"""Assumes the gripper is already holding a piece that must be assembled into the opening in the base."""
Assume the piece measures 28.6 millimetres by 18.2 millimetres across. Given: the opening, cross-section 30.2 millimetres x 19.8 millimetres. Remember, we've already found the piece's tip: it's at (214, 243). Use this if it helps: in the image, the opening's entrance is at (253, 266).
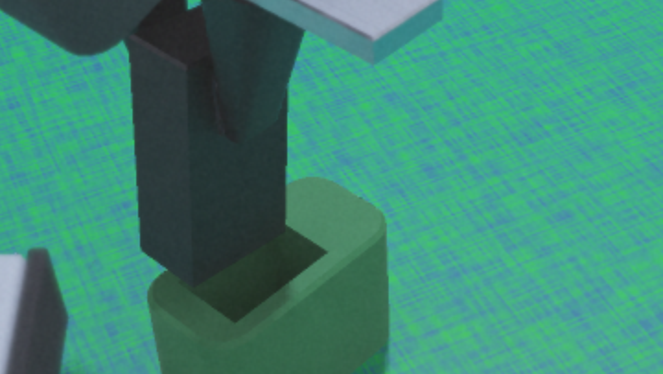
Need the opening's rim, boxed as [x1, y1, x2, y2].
[177, 214, 328, 323]

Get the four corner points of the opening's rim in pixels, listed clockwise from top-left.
(177, 282), (270, 214), (328, 251), (235, 323)

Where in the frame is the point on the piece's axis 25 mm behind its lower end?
(212, 156)

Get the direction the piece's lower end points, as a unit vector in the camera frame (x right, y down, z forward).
[-0.05, 0.83, 0.56]

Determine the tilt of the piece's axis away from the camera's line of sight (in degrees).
51

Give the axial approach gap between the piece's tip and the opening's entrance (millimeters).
7

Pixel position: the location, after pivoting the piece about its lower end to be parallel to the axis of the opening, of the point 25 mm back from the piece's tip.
(202, 161)

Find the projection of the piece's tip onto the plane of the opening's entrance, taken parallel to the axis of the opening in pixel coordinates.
(217, 263)

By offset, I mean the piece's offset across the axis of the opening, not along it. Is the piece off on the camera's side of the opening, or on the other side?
the other side

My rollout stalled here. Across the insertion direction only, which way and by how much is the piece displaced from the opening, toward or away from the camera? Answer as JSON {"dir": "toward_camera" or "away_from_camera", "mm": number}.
{"dir": "away_from_camera", "mm": 3}

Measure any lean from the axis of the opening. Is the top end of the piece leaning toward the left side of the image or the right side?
Right side

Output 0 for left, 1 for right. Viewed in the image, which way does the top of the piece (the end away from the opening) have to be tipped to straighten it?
0

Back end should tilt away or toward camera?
toward
